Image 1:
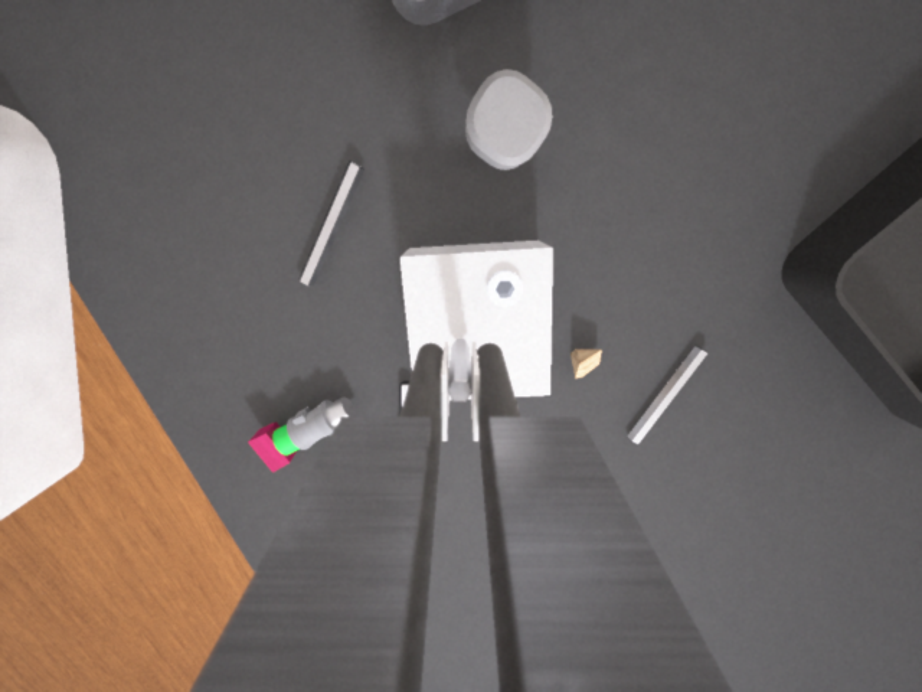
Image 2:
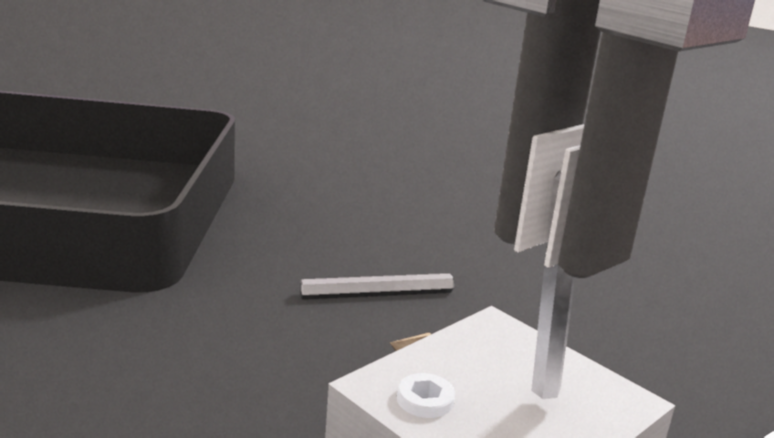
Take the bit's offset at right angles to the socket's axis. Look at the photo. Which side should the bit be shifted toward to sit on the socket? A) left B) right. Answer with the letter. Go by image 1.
B

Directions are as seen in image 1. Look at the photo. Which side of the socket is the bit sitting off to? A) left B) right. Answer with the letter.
A

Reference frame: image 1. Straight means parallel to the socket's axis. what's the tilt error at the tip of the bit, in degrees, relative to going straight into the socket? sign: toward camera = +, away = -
-6.5°

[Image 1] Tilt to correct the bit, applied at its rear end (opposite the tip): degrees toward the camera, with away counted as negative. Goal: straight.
-6.5°

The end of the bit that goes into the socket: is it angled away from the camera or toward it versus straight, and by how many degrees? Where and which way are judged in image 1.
Away from the camera, 6.5°

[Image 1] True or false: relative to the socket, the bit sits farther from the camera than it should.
True

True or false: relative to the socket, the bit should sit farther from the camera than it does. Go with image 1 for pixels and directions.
False

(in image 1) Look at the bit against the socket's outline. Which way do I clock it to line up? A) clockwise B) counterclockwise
B

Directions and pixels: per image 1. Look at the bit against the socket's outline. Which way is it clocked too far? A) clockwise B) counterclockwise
A

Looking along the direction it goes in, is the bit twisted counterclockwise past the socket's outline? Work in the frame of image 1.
No.
